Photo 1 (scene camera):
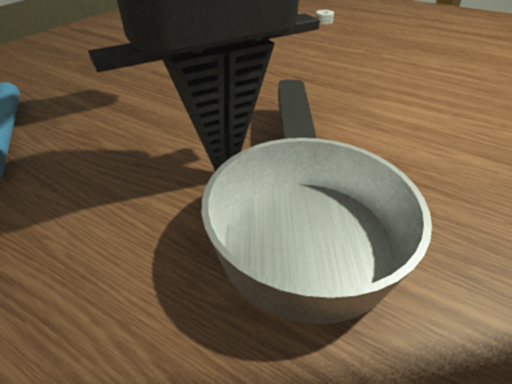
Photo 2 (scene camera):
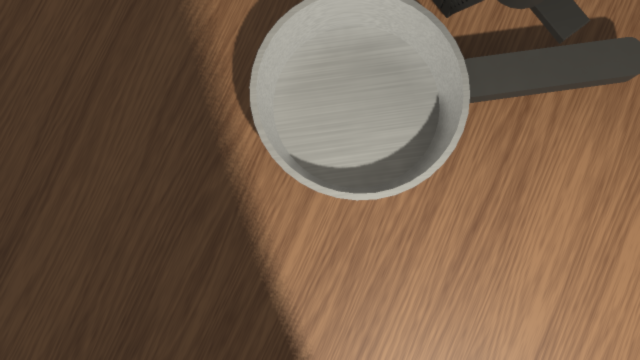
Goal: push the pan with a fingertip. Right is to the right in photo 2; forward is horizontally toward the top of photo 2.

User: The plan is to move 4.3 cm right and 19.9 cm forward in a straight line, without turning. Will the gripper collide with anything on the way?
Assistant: Yes
